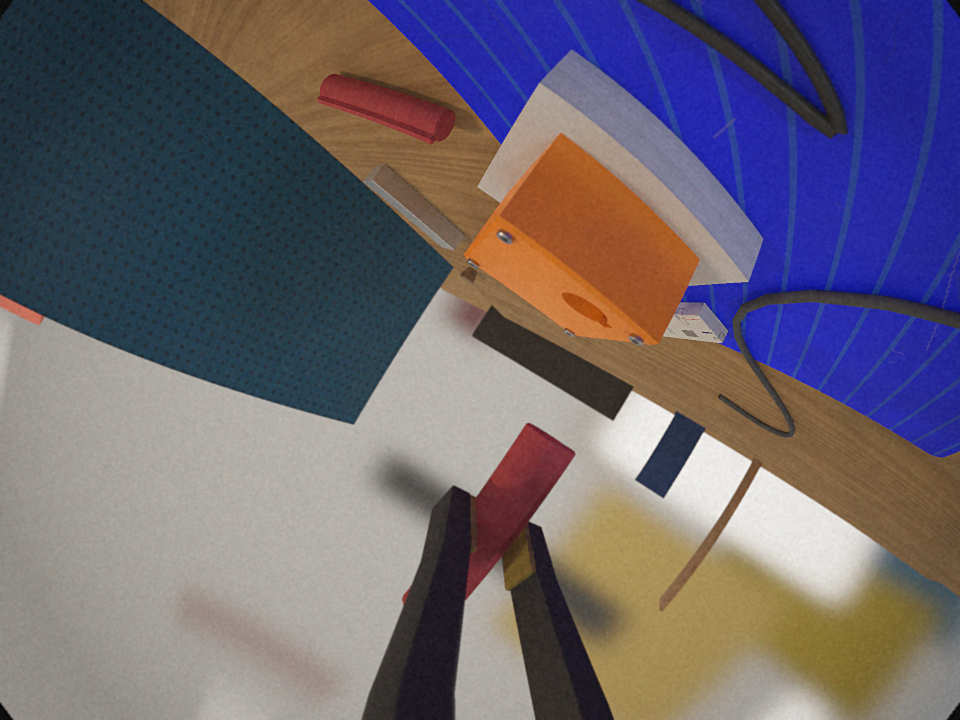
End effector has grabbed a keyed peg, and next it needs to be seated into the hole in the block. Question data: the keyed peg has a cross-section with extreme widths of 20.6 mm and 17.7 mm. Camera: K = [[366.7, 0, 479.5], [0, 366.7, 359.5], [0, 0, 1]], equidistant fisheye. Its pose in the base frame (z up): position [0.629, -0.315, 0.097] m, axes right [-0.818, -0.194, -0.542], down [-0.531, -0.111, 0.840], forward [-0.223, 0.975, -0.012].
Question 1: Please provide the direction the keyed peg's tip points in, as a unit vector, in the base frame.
[0.00, 0.00, -1.00]
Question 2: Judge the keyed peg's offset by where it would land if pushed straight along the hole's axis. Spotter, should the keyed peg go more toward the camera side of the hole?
No
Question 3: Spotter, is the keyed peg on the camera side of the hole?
Yes
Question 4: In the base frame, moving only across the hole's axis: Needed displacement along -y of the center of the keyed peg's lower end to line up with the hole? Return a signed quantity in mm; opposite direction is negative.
-8.6
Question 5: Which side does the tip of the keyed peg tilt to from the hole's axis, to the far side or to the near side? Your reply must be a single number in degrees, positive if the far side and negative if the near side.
0.0
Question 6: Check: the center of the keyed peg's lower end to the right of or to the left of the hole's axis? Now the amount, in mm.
13.0 mm right
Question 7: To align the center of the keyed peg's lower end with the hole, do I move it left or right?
Left
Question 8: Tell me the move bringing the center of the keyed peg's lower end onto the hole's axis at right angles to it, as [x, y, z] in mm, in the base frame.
[10.3, 8.6, 0.0]
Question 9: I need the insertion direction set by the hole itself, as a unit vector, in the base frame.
[0.00, 0.00, -1.00]
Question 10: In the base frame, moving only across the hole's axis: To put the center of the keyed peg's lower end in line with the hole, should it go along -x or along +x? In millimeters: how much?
10.3 mm +x
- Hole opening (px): (584, 308)
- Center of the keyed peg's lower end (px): (549, 435)
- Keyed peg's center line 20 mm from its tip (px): (516, 484)
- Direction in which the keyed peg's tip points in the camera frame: [0.54, -0.84, 0.01]
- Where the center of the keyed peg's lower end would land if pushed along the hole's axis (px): (617, 325)
